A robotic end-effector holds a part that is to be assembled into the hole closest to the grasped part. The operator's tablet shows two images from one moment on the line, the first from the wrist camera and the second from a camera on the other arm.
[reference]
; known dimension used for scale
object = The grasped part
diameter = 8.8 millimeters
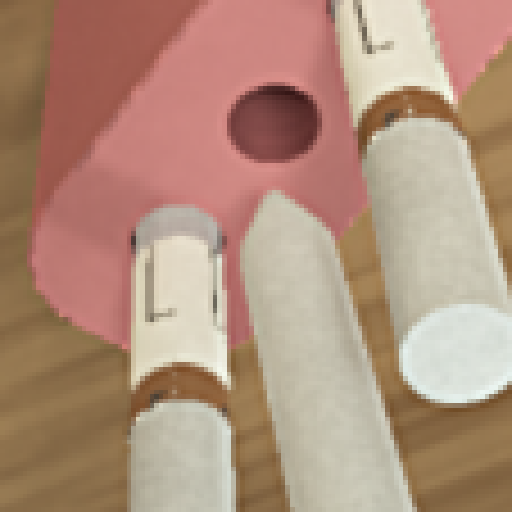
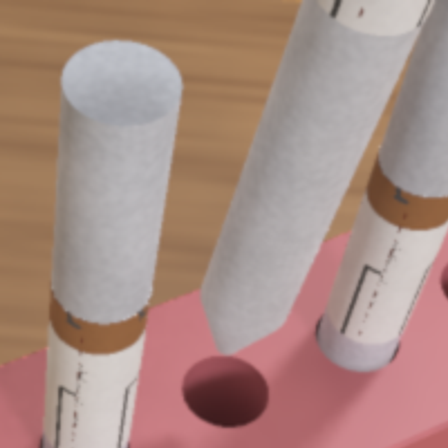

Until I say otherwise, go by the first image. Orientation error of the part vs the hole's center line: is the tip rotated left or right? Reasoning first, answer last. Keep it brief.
Tip at x=273, y=200
30 mm back along its center line: x=332, y=432
If it were straight, that would be at x=297, y=435
The difference has a component of 34.8 px right
At about 12.69 px/mm, that's 34.8 / 12.69 = 2.7 mm
Its rear end leans asin(2.7 / 30) = 5° that way, so its tip points left
Answer: Left
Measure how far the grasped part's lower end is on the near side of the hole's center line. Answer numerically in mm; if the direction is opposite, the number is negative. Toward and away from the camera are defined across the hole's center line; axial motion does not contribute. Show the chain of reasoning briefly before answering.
The first image: tip at x=273, y=200, hole at x=273, y=124
The second image: tip at x=226, y=346, hole at x=225, y=391
Let g be the gap along the axis, d the offset away from the first image's camera, and s the offset to the right in the first image
s ≈ -0.9 mm
In the first image it looks 7.1 mm out along the axis: 0.57 g + 0.82 d = 7.1
In the second image it looks 4.4 mm out along the axis: 0.59 g - 0.8 d - 0.1 s = 4.4
Solving: g = 9.8 mm, d = 1.8 mm
Answer: -1.8
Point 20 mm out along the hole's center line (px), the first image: x=288, y=252
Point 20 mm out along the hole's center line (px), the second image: x=256, y=270
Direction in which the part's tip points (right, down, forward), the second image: [-0.13, 0.45, 0.88]
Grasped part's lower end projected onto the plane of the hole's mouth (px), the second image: x=212, y=401
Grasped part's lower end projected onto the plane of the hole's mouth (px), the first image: x=267, y=140
